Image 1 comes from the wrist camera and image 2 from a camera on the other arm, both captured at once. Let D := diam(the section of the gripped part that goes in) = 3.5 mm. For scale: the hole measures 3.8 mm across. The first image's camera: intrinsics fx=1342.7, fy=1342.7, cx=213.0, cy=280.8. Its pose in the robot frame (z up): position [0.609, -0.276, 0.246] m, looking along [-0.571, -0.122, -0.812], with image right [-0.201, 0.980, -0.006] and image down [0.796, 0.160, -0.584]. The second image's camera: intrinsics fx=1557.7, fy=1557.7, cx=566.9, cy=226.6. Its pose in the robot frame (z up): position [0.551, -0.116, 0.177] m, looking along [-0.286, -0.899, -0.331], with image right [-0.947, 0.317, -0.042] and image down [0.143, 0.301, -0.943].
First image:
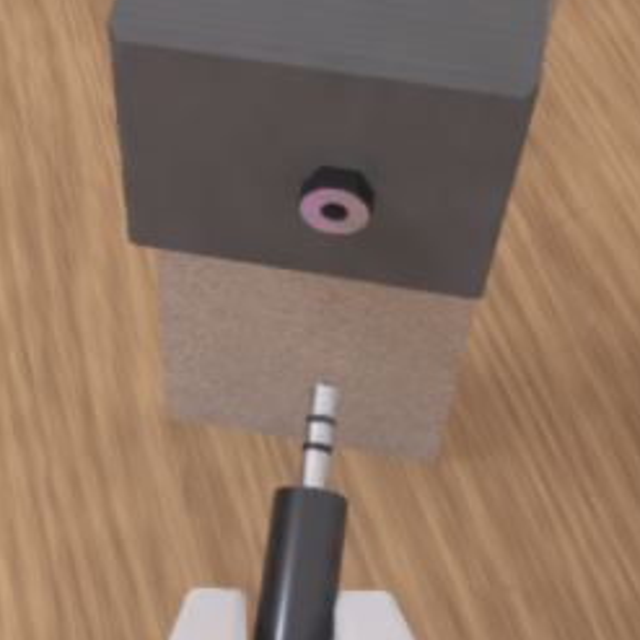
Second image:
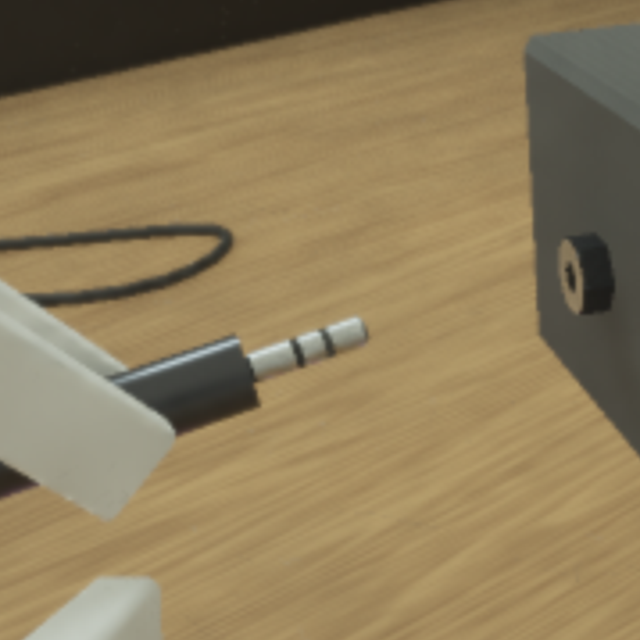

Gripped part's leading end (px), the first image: (325,387)
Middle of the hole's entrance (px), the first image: (334,211)
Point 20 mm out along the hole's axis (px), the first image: (309,336)
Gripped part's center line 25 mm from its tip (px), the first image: (299,592)
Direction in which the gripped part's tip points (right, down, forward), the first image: [0.15, -0.89, 0.43]
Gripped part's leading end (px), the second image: (365,329)
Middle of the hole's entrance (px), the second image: (571,276)
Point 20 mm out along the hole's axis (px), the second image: (409,302)
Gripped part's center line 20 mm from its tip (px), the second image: (195,388)
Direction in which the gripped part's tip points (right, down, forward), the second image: [0.91, -0.31, 0.27]
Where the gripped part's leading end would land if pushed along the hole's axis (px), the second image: (579,294)
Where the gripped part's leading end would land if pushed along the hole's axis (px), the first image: (355,221)

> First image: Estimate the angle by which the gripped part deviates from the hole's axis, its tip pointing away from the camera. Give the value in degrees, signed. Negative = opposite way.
-9.5

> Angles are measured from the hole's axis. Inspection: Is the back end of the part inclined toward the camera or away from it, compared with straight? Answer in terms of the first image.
The back end is inclined 9.5° away from the camera.

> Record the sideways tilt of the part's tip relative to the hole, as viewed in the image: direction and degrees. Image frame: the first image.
Left, 2.9°

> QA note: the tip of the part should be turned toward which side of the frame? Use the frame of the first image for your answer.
Right
